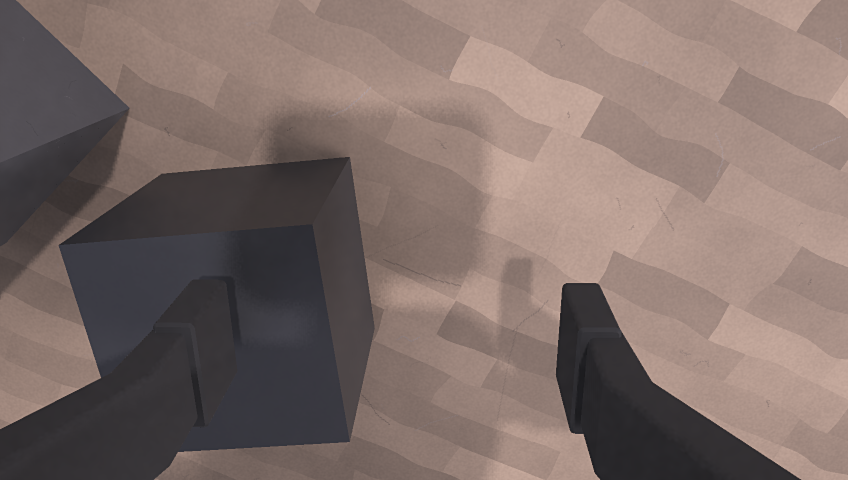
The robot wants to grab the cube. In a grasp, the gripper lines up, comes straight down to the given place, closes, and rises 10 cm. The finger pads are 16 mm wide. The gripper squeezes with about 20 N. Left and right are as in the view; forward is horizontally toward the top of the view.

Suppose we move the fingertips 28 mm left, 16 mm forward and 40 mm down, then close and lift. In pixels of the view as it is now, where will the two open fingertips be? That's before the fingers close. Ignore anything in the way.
[157, 178] and [412, 178]

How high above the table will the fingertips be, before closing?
13 mm

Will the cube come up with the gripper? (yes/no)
no
